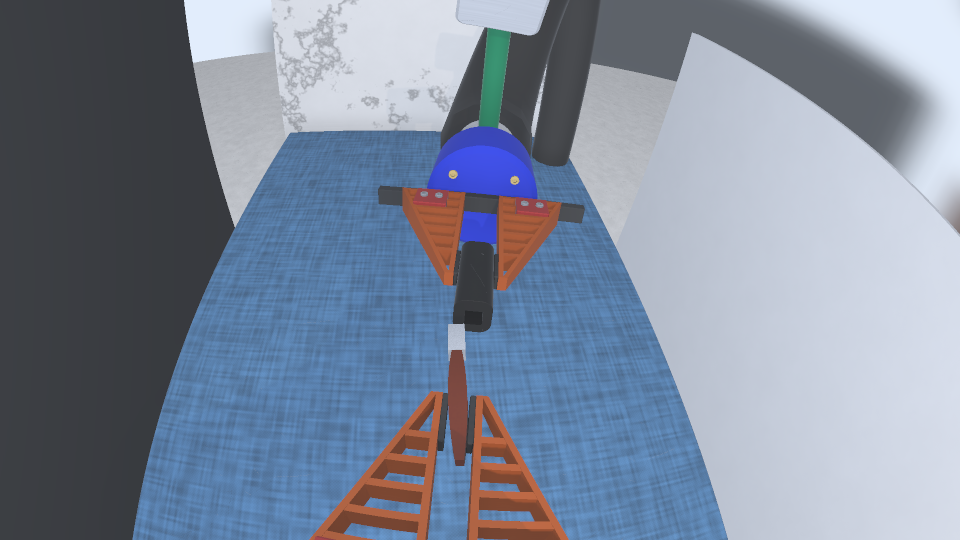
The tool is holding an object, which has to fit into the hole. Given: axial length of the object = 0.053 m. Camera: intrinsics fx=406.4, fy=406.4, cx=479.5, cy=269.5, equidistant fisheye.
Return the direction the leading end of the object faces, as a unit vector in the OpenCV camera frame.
[-0.05, -0.63, 0.78]
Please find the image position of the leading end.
(456, 329)
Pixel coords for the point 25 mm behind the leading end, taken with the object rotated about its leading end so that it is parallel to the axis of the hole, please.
(450, 382)
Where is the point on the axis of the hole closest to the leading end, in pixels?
(472, 330)
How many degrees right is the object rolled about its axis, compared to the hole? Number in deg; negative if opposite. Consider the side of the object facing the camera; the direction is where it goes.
-5
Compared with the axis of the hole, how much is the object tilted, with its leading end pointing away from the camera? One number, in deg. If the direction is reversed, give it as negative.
-2
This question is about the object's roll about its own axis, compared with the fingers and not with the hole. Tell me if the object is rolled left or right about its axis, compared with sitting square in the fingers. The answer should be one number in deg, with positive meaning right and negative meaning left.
-5
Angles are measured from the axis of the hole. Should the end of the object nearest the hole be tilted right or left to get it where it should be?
right
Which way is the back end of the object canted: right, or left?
It's canted right.
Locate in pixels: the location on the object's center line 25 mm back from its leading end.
(457, 384)
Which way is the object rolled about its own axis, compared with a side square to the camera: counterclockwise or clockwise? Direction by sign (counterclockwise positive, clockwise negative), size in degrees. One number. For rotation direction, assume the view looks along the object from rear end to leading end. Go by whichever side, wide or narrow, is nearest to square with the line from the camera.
+1
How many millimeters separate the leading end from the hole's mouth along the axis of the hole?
6.8 mm
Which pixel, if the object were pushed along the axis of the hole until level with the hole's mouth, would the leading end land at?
(457, 316)
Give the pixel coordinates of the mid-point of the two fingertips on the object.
(459, 399)
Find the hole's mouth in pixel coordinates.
(473, 318)
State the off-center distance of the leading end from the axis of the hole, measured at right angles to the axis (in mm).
5.9
